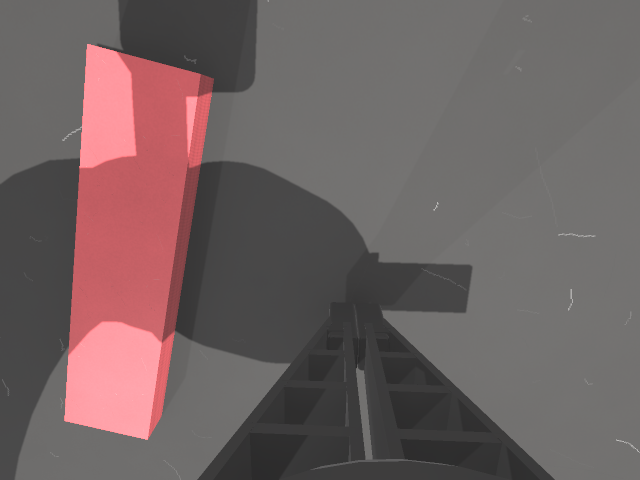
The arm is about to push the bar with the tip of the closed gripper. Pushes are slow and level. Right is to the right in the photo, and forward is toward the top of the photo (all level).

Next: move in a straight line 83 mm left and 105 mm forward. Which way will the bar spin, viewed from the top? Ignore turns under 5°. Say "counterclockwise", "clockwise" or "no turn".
counterclockwise

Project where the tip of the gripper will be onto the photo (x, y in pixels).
(103, 18)

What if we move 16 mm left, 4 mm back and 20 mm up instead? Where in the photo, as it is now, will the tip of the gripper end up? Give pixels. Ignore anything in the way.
(312, 355)

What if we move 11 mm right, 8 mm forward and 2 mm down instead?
(381, 298)
